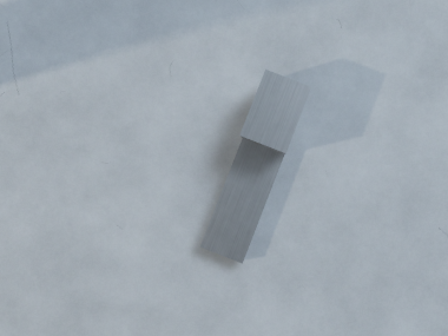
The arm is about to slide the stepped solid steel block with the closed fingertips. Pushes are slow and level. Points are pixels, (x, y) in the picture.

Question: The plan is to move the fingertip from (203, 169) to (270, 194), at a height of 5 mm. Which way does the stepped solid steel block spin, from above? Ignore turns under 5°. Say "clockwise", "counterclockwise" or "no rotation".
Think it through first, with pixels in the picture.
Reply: In the picture, it goes mostly right.
The center of mass is at (264, 144).
The push's line passes below the center of mass.
Pushing right, below the center of mass, turns it counterclockwise.
Answer: counterclockwise
